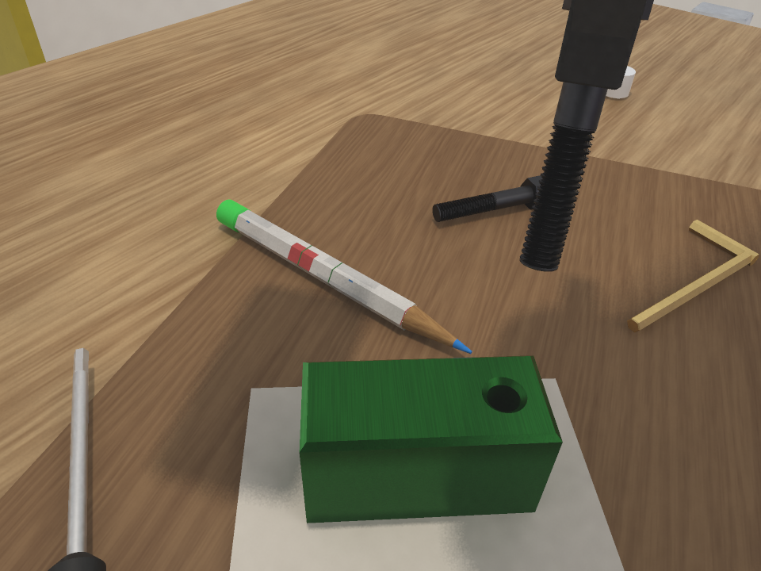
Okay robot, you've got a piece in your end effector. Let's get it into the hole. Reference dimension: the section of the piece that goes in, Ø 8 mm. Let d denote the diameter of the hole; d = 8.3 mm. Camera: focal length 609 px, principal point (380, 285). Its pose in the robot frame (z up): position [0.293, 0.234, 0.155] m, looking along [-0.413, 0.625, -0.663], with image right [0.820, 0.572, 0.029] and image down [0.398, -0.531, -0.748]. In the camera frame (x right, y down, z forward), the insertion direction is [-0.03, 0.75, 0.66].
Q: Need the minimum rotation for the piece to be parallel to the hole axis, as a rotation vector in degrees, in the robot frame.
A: [18, 5, 0]

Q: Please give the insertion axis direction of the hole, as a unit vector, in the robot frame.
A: [0.00, 0.00, -1.00]

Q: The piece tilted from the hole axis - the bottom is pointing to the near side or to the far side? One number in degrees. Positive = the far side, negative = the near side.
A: -19.1

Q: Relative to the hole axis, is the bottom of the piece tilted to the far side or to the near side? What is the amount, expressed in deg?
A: 19.1° to the near side

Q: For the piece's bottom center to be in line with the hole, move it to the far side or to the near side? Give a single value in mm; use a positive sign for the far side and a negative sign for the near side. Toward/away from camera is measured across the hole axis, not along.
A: -0.1

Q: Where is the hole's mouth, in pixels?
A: (504, 394)

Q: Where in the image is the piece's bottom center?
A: (538, 264)

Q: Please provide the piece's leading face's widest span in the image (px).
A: 39

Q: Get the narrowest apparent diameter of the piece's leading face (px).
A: 12

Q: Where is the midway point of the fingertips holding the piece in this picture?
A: (591, 56)

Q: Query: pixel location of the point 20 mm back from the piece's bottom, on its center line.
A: (564, 165)

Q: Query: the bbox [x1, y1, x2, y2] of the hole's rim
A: [487, 381, 521, 408]

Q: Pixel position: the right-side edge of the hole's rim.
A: (521, 399)

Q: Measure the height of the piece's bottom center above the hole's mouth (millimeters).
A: 41.1

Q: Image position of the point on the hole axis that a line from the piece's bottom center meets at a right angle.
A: (538, 264)

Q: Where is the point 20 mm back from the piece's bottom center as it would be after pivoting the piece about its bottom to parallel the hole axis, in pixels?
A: (561, 177)

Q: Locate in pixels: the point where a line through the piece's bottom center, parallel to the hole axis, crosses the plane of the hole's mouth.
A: (504, 394)
